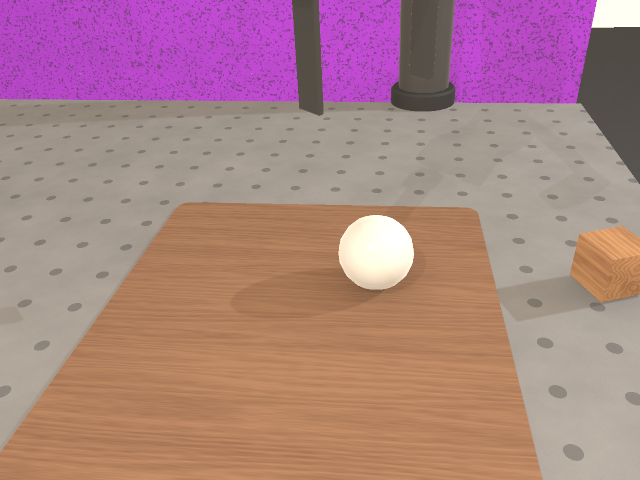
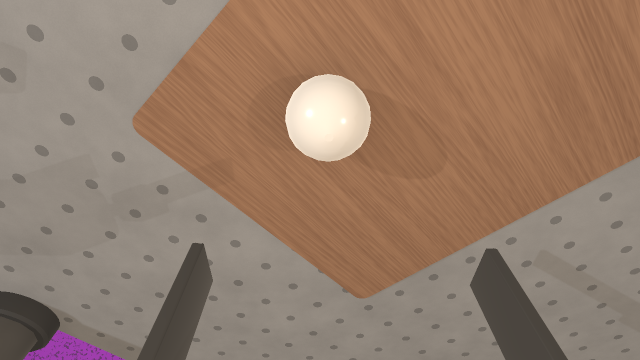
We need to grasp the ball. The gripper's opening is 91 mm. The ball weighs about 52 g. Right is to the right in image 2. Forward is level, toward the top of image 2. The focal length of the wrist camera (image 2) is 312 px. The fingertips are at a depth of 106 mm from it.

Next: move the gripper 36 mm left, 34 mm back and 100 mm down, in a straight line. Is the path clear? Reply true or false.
true

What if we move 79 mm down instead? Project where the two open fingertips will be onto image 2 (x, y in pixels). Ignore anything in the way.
(252, 150) and (416, 154)
